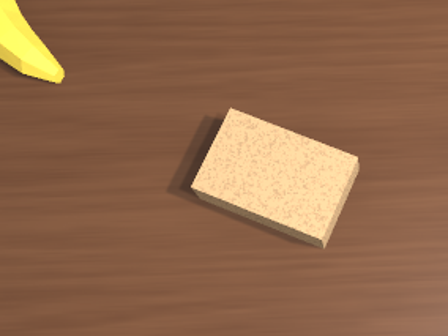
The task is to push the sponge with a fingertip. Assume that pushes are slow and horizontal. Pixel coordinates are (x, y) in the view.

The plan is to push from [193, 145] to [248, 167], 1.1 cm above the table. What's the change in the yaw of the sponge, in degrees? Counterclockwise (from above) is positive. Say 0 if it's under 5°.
0
